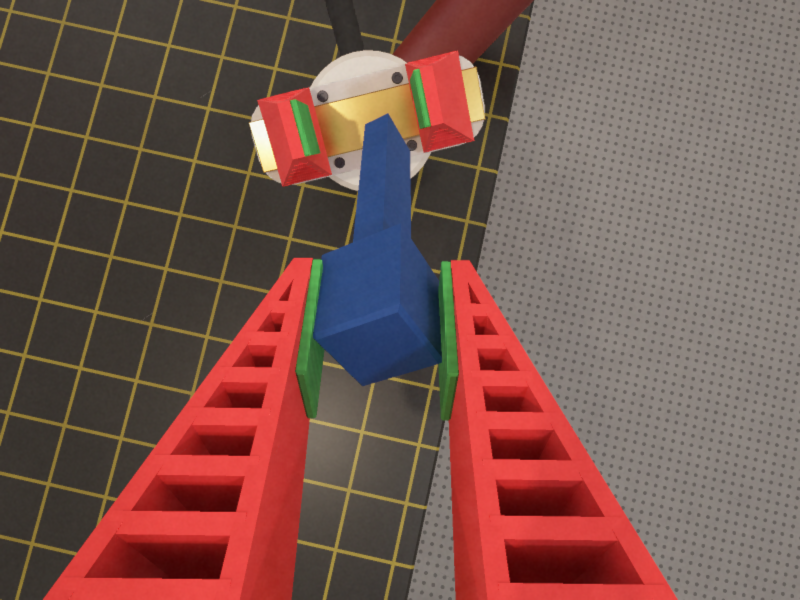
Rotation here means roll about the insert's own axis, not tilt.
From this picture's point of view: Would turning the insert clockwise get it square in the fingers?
yes
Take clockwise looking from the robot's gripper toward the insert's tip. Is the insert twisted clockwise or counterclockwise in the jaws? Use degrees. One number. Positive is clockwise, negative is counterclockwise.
-28
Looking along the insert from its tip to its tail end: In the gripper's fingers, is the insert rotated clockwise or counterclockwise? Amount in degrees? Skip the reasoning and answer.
clockwise, 28°
